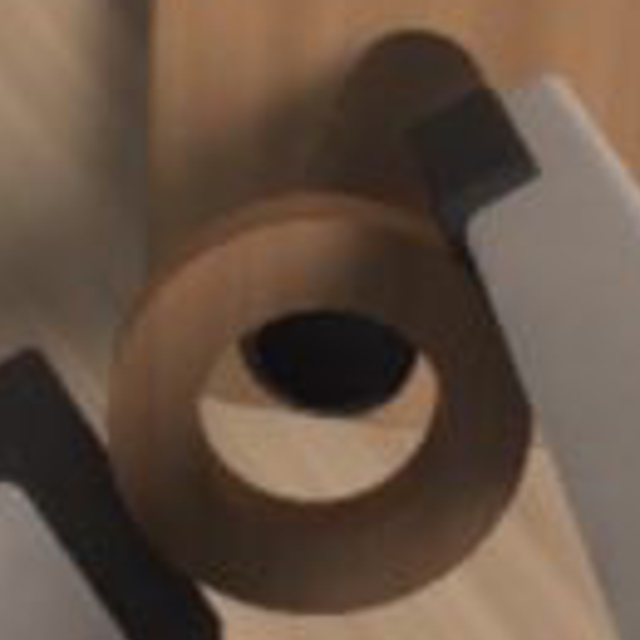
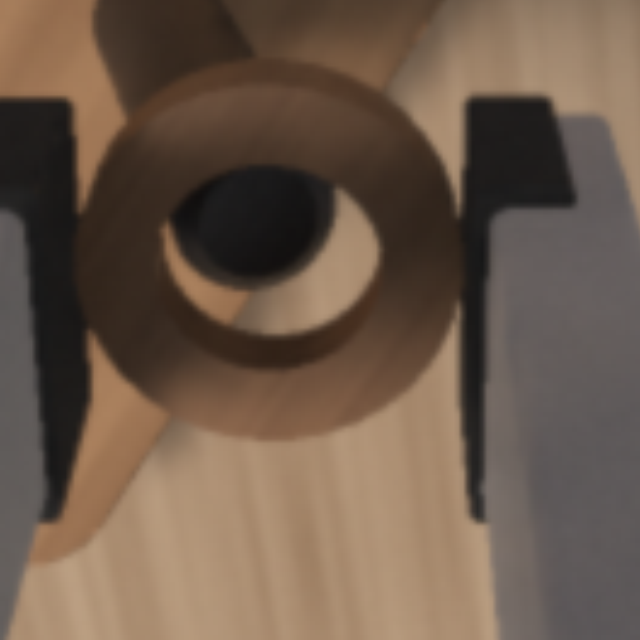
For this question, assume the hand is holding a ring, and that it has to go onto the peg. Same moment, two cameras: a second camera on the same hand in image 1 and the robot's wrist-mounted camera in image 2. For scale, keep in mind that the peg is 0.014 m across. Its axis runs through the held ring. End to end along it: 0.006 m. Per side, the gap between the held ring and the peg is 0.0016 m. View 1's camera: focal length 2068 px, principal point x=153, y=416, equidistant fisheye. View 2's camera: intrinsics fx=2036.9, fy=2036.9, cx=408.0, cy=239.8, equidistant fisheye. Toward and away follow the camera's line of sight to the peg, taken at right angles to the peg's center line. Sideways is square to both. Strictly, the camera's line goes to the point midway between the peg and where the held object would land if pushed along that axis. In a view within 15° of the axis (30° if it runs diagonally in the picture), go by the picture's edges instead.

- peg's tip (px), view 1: x=322, y=349
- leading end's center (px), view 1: x=316, y=391
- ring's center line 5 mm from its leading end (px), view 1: x=320, y=417
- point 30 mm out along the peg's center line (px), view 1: x=239, y=569
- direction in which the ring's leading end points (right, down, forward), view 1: [0.02, -0.38, 0.92]
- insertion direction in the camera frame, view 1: [0.24, -0.48, 0.85]
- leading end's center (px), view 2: x=272, y=236
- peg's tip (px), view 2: x=259, y=222
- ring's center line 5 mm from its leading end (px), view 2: x=269, y=262
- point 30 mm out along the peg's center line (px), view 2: x=346, y=394
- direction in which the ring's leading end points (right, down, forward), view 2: [-0.02, -0.40, 0.92]
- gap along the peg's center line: 4.9 mm
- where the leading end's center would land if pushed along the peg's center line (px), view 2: x=259, y=212
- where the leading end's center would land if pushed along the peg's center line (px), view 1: x=328, y=360
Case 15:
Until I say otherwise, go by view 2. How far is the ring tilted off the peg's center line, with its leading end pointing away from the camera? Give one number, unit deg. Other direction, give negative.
6
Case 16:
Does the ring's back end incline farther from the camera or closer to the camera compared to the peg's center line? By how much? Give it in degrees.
closer, 6°
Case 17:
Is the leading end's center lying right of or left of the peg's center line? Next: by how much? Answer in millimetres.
right, 0.4 mm
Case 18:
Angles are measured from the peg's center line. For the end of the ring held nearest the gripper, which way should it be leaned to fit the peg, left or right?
right
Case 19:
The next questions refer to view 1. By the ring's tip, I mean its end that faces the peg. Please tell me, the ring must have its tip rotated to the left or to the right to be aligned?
To the right.
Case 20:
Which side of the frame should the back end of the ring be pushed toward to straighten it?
Left
